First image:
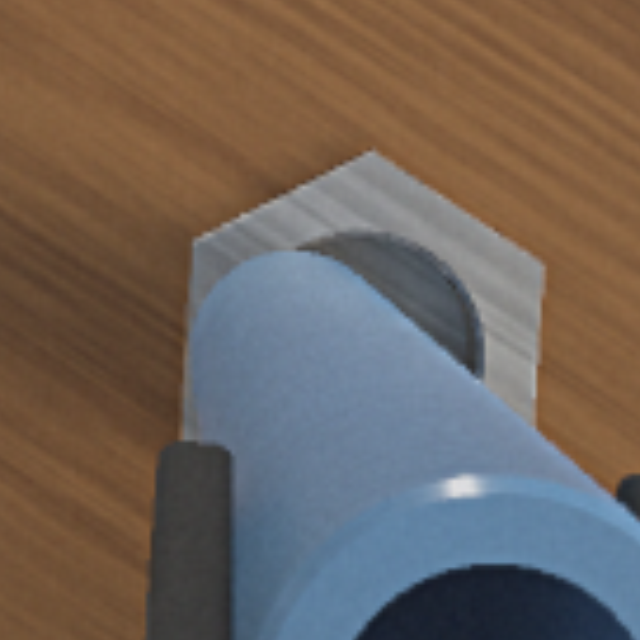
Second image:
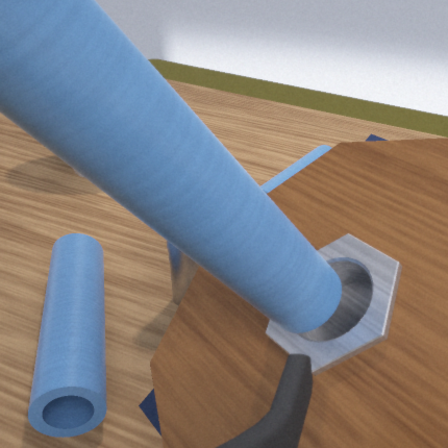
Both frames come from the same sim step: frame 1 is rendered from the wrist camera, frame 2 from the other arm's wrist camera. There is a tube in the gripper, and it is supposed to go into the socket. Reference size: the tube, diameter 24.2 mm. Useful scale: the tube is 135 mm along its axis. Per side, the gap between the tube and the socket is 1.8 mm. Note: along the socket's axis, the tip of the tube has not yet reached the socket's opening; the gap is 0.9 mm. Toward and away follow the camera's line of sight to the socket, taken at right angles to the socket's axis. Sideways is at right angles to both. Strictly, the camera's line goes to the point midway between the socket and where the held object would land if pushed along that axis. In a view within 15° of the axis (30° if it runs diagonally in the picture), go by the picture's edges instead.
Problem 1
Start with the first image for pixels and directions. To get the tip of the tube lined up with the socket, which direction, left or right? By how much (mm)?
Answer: 8.2 mm right
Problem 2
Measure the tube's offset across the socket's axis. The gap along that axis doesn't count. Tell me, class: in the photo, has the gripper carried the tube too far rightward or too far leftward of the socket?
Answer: It has carried it too far leftward.
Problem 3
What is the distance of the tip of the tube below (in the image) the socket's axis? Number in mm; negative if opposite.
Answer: -0.3
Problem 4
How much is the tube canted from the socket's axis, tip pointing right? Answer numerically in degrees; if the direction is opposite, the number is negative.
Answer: -3
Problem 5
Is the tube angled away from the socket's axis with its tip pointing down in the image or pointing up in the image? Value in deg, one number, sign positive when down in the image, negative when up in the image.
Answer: -1
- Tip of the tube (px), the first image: [291, 352]
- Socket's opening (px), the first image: [360, 355]
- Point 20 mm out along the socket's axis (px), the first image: [369, 378]
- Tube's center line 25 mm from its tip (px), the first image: [308, 384]
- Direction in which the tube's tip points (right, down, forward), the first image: [0.00, -0.06, 1.00]
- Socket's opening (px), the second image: [330, 298]
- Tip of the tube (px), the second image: [306, 297]
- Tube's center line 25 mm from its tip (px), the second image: [261, 256]
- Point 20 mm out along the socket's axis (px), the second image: [294, 265]
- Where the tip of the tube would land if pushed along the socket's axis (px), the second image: [307, 299]
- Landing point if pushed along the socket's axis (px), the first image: [291, 351]
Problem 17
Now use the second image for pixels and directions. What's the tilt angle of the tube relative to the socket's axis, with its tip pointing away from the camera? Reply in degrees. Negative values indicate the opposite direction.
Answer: 3
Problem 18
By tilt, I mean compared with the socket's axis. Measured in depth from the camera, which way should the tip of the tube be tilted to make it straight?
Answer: Toward the camera
